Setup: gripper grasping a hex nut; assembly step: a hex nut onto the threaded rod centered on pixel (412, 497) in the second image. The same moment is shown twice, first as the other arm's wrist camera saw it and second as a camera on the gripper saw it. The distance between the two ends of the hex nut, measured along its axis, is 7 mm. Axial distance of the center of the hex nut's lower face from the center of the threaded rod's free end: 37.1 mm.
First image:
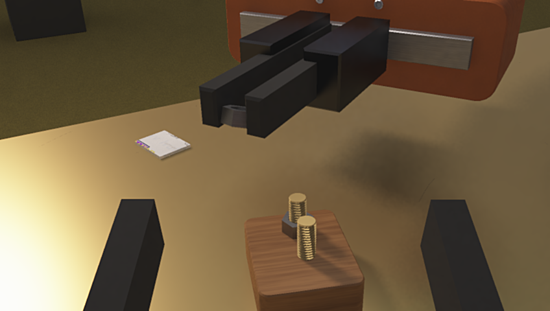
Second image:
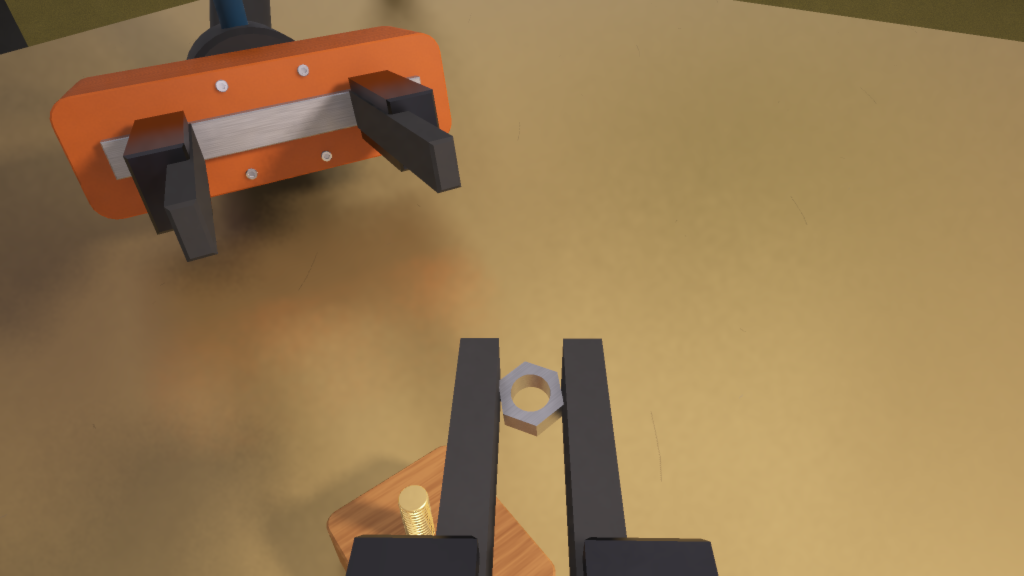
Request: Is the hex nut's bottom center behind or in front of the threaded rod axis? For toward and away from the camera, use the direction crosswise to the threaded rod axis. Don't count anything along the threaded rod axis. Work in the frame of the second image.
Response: In front
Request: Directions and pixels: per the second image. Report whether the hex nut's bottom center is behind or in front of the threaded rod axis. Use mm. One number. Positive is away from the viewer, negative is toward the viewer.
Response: -5
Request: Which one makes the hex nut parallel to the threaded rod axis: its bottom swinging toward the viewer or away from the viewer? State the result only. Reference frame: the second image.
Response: Toward
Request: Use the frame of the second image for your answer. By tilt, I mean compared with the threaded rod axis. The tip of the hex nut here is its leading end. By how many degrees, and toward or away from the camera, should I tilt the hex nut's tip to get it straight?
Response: 17.5 degrees, toward the camera.
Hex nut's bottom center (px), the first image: (238,125)
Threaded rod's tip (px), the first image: (306,220)
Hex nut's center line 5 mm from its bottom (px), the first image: (240,112)
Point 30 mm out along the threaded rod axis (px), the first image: (307,156)
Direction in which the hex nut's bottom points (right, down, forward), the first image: [-0.15, 0.96, 0.22]
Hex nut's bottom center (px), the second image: (531,404)
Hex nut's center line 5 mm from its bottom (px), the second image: (530,395)
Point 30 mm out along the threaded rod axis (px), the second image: (396,425)
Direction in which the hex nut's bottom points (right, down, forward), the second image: [0.05, 0.53, 0.84]
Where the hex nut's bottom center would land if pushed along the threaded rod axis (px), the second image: (531,497)
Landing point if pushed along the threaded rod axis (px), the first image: (243,202)
